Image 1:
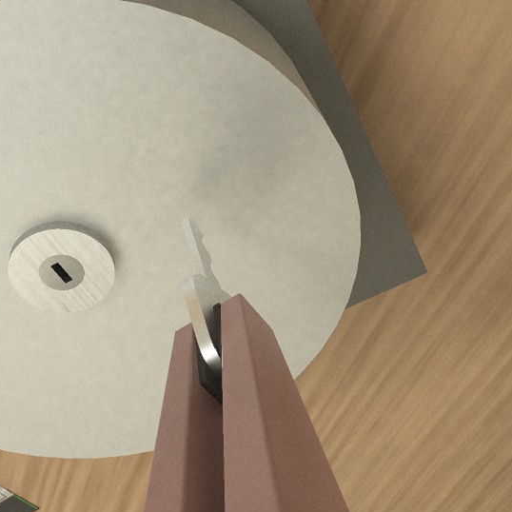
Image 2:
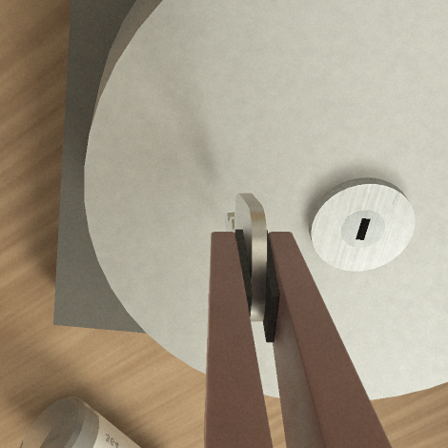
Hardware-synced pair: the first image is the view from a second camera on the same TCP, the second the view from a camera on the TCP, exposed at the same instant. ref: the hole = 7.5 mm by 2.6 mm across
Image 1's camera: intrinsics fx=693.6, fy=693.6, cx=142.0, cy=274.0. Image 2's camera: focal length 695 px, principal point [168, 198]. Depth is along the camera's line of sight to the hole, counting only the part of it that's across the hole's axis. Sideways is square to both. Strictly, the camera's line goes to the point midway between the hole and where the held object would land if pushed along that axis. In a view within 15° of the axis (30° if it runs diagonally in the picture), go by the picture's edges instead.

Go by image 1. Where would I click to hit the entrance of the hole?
[61, 272]

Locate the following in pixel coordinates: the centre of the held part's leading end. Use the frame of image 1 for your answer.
[189, 218]

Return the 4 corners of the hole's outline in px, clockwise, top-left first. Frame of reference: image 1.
[50, 266], [57, 262], [72, 279], [65, 283]

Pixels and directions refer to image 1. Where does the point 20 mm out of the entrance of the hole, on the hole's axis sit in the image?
[57, 320]

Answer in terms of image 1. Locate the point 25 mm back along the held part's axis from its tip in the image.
[213, 295]

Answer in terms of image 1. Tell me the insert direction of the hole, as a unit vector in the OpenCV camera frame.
[-0.04, -0.62, 0.78]

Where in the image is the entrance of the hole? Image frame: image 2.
[362, 229]

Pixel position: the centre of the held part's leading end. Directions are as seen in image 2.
[228, 219]

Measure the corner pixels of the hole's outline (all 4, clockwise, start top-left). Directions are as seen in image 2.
[361, 218], [370, 218], [363, 240], [355, 239]

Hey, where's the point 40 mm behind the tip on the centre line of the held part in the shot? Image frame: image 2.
[251, 259]

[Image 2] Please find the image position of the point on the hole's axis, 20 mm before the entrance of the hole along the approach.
[381, 269]

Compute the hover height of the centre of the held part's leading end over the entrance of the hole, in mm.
3.9 mm

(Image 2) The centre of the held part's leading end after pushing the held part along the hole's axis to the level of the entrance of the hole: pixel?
[227, 212]

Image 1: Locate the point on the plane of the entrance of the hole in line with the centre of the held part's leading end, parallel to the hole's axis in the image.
[187, 210]

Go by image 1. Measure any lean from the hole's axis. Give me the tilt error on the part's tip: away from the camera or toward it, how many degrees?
Toward the camera, 16°

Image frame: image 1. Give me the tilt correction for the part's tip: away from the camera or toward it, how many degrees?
Away from the camera, 16°

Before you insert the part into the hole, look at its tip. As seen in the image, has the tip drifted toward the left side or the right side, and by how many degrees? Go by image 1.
The left side, 9 degrees

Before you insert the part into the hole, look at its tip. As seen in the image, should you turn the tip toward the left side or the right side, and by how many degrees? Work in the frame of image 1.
The right side, 9 degrees

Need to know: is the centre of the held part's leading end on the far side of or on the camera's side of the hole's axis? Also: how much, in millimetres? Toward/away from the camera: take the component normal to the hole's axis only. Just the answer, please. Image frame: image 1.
camera's side, 19.8 mm

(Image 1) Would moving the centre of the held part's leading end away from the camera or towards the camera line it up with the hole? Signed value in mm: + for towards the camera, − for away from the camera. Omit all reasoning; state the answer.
-19.8

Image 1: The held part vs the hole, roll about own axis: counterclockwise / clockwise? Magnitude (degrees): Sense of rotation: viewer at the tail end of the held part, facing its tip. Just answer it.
counterclockwise, 7 deg

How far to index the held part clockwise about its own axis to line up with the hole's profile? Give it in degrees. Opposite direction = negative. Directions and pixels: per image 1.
7
